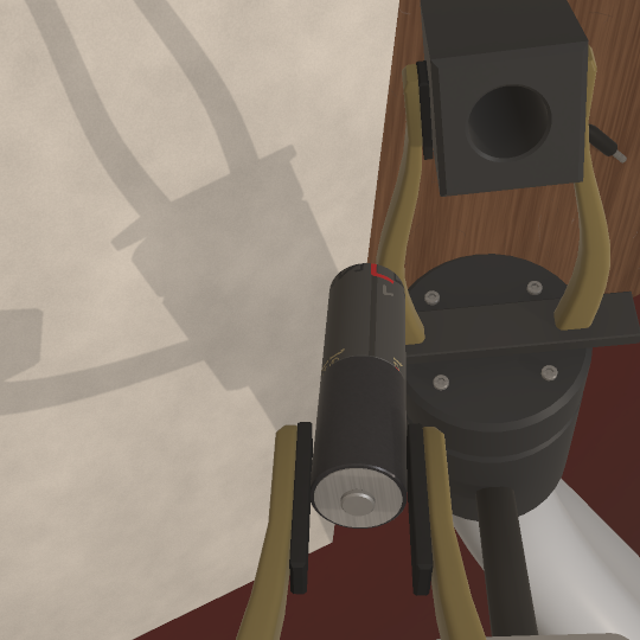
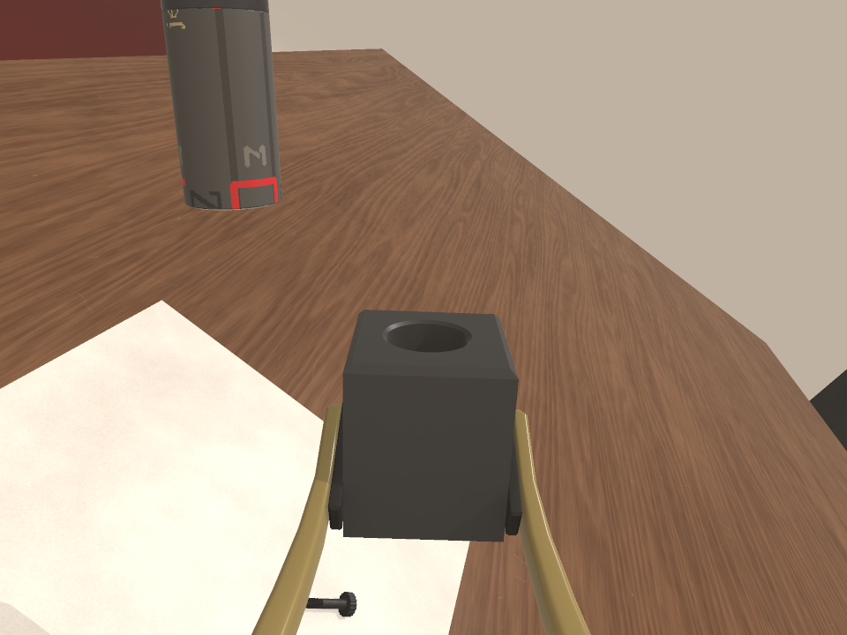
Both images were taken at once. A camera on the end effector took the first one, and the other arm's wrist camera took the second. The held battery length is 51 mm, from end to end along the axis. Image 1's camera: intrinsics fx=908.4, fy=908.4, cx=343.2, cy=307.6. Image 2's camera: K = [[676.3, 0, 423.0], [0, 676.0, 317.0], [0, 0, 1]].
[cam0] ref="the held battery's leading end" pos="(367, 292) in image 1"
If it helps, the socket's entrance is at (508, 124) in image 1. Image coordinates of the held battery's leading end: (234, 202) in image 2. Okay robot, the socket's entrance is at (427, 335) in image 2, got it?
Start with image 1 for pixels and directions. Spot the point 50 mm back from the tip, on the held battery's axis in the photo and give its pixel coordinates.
(357, 499)
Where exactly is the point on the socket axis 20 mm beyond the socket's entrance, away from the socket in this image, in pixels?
(523, 175)
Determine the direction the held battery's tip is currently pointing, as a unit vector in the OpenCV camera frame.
[0.05, -0.61, 0.79]
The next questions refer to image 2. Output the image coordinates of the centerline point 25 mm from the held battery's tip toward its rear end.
(217, 23)
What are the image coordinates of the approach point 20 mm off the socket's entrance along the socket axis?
(431, 231)
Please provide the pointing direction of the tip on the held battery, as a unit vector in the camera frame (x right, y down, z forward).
[0.00, 0.94, 0.33]
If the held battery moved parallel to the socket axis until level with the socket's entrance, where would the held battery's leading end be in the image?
(243, 367)
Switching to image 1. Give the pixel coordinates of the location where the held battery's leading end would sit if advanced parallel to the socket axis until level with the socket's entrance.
(365, 215)
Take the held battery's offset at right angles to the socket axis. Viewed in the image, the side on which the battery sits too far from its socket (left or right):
Left
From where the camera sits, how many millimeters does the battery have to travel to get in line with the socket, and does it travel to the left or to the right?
31.4 mm, to the right
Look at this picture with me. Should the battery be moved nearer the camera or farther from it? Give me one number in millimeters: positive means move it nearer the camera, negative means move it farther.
+15.8 mm
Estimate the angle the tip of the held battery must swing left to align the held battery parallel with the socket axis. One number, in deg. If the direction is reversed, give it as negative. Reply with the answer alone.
2
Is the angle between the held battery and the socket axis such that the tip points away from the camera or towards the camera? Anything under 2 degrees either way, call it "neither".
neither
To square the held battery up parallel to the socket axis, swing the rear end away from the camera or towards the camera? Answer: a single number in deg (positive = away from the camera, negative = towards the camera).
1
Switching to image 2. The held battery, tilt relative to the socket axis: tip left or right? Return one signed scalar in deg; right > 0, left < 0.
2
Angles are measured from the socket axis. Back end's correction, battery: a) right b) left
a
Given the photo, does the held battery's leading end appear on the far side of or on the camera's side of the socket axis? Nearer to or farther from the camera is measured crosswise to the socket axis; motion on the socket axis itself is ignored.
Camera's side
